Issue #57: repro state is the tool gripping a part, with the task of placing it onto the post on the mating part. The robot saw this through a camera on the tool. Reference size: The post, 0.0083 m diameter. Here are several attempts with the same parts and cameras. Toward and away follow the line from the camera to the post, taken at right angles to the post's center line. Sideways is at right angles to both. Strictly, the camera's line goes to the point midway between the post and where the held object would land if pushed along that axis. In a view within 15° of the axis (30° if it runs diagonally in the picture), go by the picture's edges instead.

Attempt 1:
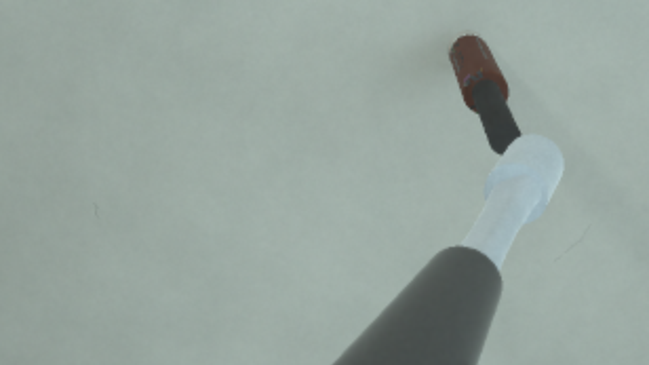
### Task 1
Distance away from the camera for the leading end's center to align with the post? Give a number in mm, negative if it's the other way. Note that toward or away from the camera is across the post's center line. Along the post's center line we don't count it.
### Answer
2.2
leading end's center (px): [534, 162]
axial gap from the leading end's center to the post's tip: 27.9 mm

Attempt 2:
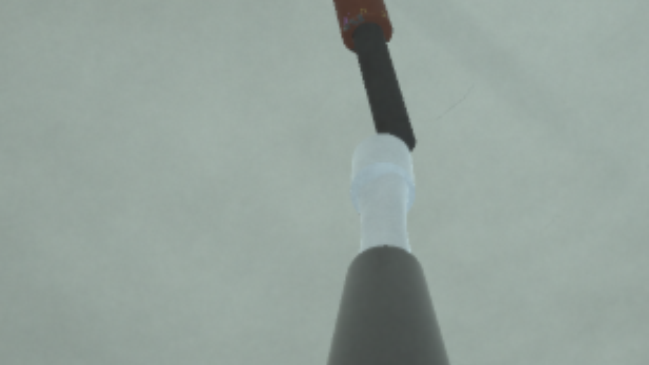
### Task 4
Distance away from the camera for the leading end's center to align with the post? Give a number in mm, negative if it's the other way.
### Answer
1.6
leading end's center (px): [382, 161]
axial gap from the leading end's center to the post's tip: 5.9 mm
